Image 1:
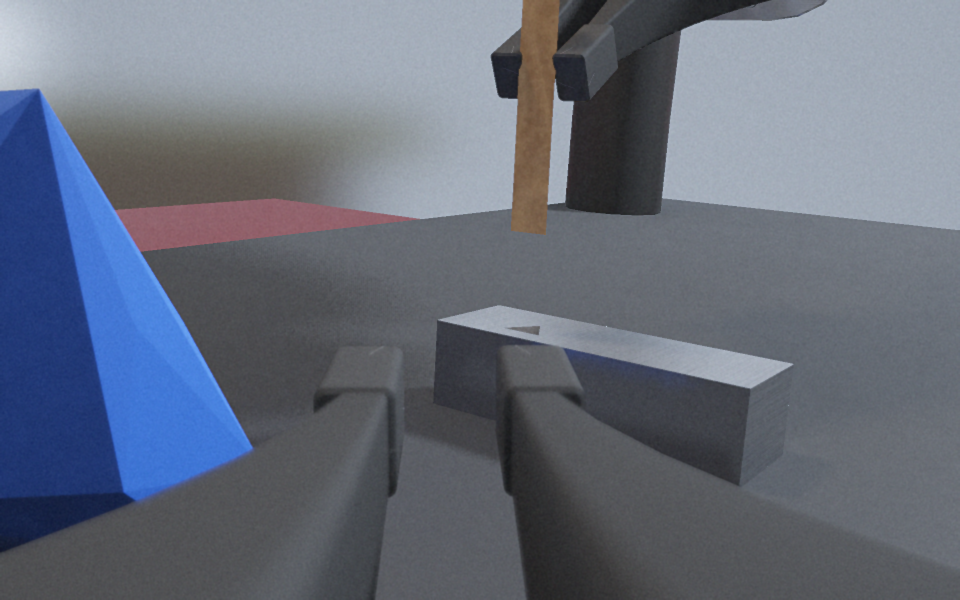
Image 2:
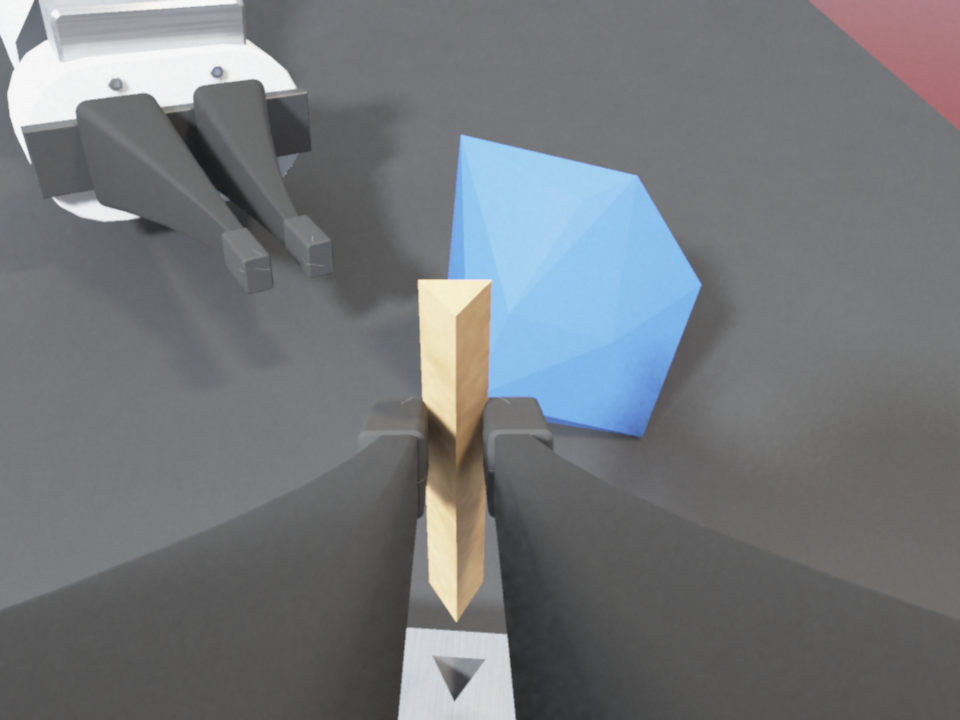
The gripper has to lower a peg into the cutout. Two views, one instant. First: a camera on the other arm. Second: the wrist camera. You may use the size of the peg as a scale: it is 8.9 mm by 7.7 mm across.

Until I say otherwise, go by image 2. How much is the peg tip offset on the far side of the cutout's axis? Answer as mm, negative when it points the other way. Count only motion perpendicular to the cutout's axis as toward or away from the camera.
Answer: 0
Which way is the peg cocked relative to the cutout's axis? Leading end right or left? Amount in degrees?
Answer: Left, 1°
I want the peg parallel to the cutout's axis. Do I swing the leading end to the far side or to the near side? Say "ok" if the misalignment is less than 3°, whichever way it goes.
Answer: ok
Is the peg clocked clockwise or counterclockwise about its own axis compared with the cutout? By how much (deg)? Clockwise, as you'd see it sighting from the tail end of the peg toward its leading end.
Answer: Counterclockwise, 6°
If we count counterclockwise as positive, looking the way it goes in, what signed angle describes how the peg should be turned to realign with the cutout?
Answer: -6°
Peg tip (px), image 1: (533, 231)
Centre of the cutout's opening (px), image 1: (527, 329)
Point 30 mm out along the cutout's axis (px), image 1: (535, 200)
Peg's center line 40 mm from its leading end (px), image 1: (543, 51)
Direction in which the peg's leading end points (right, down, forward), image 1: [-0.04, 0.98, 0.20]
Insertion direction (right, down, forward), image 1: [-0.06, 0.98, 0.20]
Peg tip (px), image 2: (456, 594)
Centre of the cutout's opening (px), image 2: (457, 671)
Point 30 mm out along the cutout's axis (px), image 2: (455, 568)
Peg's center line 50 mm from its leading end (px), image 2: (455, 350)
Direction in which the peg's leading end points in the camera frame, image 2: [-0.02, 0.79, 0.61]
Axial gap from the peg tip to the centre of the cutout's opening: 23 mm
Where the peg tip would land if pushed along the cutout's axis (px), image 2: (457, 671)
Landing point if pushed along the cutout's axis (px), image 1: (526, 329)
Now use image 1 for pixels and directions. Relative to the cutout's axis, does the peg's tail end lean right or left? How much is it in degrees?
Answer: Left, 1°
